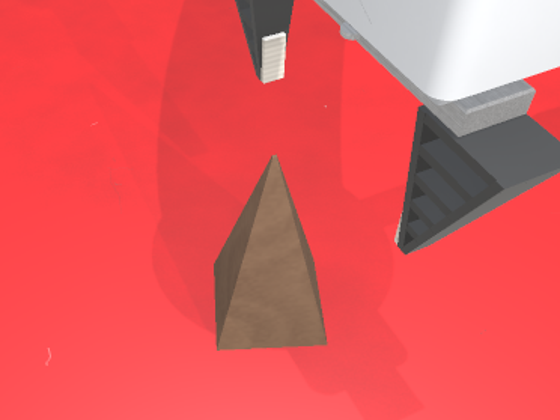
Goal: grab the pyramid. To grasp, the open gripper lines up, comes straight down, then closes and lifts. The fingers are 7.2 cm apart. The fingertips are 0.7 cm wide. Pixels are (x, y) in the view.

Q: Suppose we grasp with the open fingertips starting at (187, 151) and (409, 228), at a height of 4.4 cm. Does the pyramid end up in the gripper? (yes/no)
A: no
